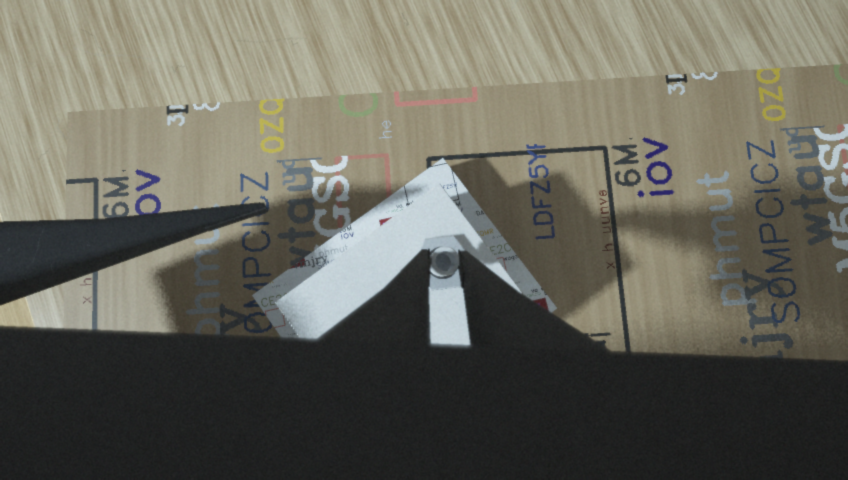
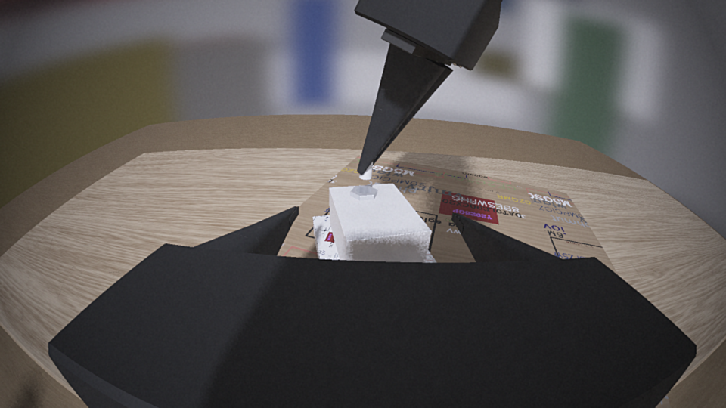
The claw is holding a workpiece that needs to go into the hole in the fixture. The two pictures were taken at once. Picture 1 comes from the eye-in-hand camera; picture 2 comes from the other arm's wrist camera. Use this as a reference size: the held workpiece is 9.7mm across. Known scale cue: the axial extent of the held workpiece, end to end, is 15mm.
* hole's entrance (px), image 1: x=442, y=262
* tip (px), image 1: x=441, y=262
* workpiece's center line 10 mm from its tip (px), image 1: x=444, y=261
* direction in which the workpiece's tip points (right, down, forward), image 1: [-0.04, 0.09, 0.99]
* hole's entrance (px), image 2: x=364, y=190
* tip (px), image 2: x=365, y=177
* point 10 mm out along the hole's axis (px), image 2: x=364, y=179
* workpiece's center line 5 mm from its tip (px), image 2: x=365, y=171
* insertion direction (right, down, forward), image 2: [-0.04, 0.88, 0.47]
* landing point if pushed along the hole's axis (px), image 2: x=364, y=191
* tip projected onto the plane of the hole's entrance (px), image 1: x=440, y=265

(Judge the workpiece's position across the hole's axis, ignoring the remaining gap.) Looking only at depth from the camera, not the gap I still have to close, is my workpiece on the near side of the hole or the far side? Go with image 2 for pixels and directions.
It's on the near side.

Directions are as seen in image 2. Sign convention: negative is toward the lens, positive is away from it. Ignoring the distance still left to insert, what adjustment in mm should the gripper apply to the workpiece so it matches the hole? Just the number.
1.2

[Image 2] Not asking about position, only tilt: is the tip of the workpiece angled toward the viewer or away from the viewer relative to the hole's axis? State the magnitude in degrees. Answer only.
toward, 2°
